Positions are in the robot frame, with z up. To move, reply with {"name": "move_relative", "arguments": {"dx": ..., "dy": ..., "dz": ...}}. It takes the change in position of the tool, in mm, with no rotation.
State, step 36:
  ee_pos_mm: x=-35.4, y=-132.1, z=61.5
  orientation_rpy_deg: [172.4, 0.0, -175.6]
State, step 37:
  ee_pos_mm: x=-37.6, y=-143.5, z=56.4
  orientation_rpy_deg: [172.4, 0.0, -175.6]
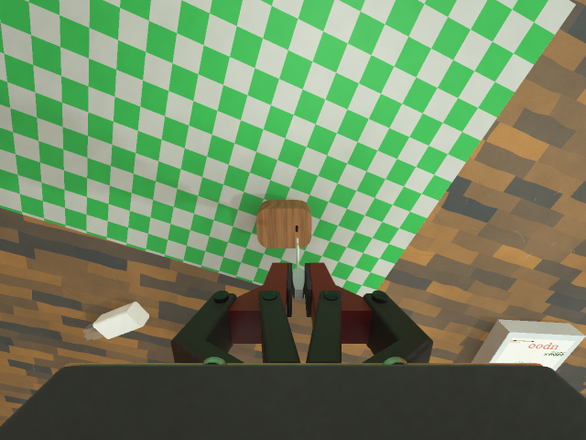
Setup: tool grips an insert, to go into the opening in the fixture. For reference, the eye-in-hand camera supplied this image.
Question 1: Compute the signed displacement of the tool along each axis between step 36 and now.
x=-2.2, y=-11.4, z=-5.1

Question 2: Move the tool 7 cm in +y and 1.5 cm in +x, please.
{"name": "move_relative", "arguments": {"dx": 15.0, "dy": 70.0, "dz": 0.0}}
